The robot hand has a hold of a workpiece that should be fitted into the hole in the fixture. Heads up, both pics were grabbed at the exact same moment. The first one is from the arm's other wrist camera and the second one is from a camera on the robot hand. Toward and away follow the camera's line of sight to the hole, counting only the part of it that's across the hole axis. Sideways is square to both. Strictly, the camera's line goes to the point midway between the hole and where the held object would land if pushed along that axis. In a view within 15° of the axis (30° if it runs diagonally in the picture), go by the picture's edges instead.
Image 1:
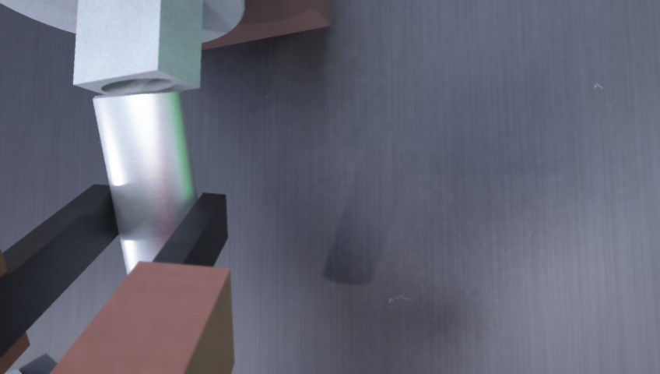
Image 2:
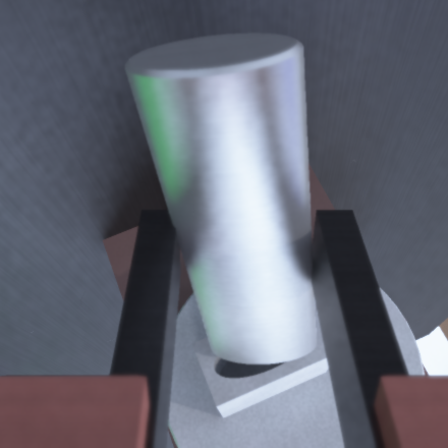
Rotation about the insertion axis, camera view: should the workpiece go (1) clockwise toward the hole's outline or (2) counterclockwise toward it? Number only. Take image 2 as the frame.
2

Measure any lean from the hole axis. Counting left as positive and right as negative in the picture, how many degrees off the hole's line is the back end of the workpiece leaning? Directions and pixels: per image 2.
5°

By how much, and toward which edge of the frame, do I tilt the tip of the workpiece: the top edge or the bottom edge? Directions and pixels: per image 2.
18° toward the top edge

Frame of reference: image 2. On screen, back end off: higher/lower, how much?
Higher, 18°

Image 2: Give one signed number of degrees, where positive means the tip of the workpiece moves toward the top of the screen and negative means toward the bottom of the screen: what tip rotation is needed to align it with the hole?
18
